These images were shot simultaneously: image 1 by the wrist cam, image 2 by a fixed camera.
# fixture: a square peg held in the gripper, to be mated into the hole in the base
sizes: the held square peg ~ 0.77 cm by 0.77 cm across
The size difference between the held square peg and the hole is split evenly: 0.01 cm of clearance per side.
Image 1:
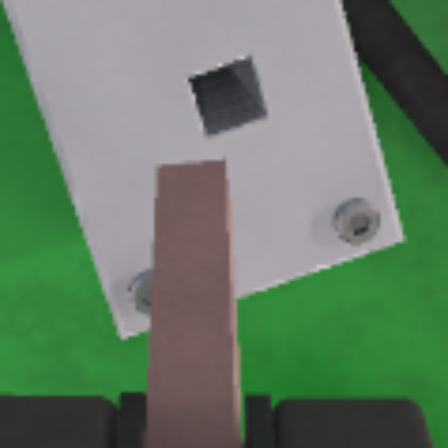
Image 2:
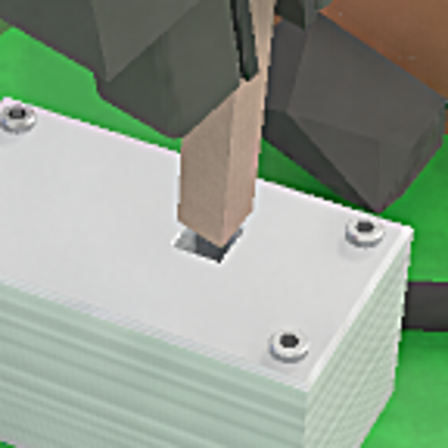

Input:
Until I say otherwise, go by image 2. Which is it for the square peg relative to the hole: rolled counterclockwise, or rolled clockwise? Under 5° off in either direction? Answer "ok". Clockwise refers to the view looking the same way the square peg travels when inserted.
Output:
Clockwise

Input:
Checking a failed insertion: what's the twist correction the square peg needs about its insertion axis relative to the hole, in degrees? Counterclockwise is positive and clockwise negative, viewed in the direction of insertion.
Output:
9°

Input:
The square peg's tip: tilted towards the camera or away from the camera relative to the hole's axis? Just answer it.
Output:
Away

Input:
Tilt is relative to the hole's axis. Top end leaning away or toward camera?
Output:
toward

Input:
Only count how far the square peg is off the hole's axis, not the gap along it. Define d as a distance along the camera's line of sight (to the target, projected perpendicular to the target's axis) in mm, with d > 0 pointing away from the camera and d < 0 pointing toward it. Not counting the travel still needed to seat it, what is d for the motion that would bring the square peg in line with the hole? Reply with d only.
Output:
9.5

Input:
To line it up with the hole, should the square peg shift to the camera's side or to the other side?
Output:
the other side
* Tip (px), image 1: (195, 191)
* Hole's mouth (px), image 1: (229, 97)
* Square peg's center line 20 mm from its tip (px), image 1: (195, 294)
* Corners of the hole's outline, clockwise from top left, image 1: (188, 78), (251, 57), (269, 116), (207, 138)
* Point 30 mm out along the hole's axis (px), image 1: (293, 181)
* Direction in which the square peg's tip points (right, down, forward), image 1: [0.04, -0.49, 0.87]
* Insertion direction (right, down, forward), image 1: [-0.15, -0.31, 0.94]
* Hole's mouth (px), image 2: (207, 236)
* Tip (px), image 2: (214, 216)
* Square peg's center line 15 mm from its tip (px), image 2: (219, 155)
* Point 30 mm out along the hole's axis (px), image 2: (213, 75)
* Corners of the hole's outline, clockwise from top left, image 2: (195, 213), (243, 228), (219, 261), (171, 245)
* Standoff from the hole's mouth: 12.6 mm
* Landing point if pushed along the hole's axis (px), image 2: (212, 281)
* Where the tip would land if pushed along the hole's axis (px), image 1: (174, 156)
